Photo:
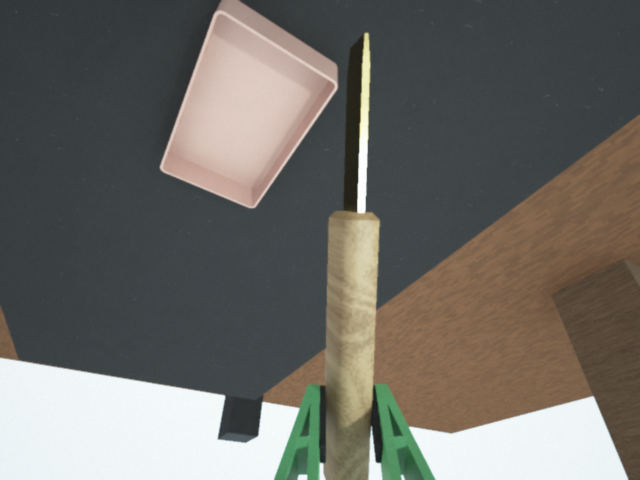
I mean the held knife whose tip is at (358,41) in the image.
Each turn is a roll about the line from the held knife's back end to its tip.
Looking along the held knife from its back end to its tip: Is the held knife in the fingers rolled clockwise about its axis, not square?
yes
